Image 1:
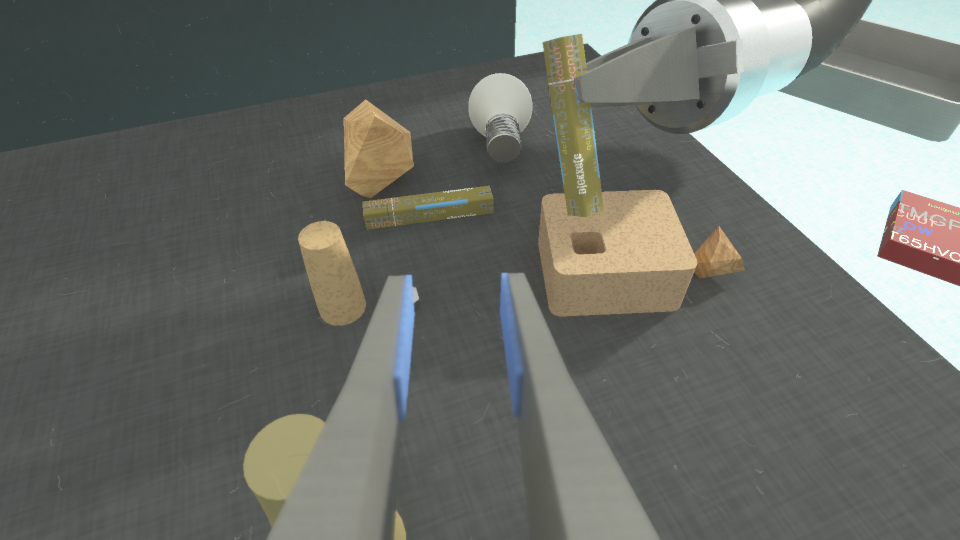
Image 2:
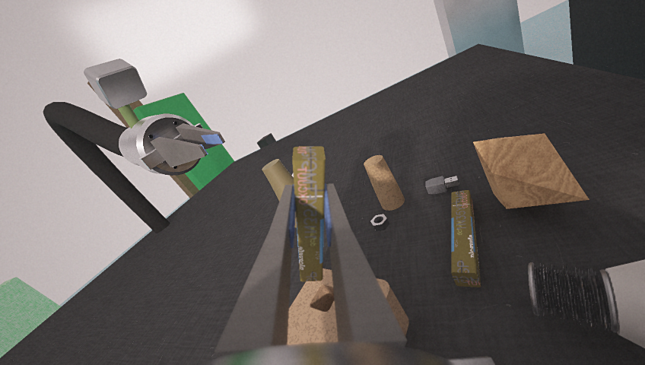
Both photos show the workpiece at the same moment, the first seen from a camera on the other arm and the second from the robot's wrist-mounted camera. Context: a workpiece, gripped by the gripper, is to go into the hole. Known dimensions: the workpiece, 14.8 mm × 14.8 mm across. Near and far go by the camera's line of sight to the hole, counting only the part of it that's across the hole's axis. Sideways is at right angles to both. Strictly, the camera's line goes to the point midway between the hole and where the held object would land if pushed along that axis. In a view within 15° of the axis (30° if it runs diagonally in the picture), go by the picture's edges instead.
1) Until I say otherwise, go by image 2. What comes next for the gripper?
Swing the workpiece's upper end 20° left and 22° farther from the camera, pivoting on its leading end. Twist it 36° clockwise, as seen from its upper end. Shift the workpiece 4 mm left and 2 mm closer to the camera. Then slide it straight in.
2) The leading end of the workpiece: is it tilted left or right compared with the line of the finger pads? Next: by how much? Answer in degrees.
0°
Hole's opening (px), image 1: (587, 242)
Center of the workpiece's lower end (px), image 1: (585, 212)
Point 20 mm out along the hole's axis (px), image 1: (592, 215)
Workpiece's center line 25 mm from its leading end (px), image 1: (579, 166)
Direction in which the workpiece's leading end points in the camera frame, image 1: [0.19, 0.93, 0.32]
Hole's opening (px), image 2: (323, 297)
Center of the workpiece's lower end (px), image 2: (311, 271)
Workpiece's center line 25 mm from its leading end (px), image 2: (310, 246)
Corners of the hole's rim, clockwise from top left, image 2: (321, 283), (339, 288), (327, 312), (308, 305)
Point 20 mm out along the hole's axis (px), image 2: (309, 278)
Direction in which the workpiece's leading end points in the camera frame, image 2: [-0.01, 0.83, 0.55]
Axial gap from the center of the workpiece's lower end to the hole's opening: 22 mm
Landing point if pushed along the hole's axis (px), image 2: (326, 292)
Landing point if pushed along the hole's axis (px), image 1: (580, 242)
